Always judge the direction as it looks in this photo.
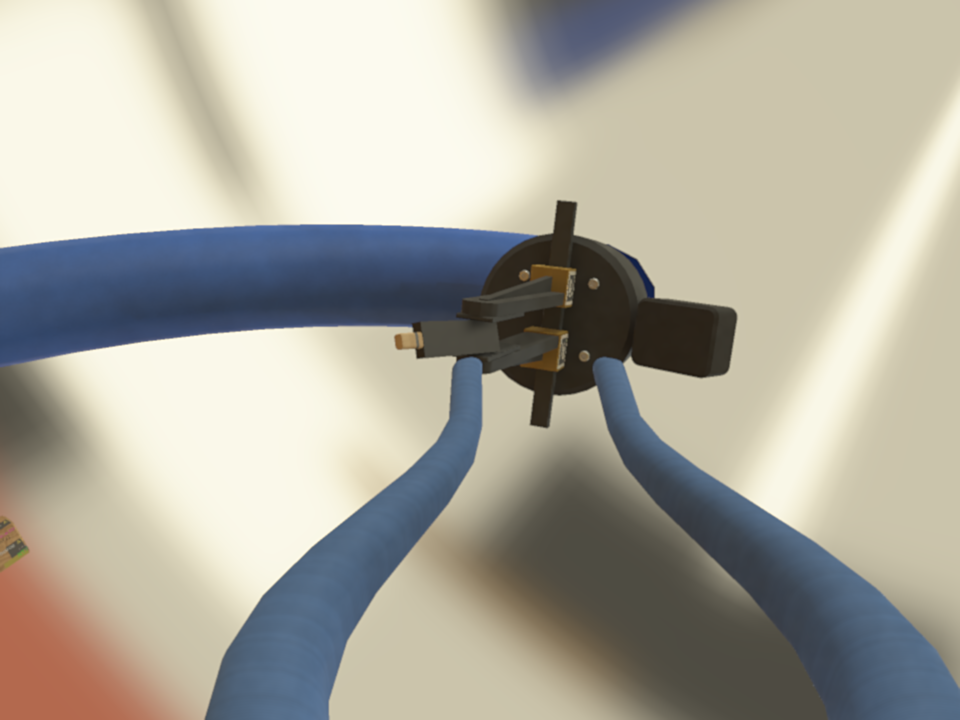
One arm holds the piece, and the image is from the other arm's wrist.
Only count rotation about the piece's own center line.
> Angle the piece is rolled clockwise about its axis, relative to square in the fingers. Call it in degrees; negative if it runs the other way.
-17
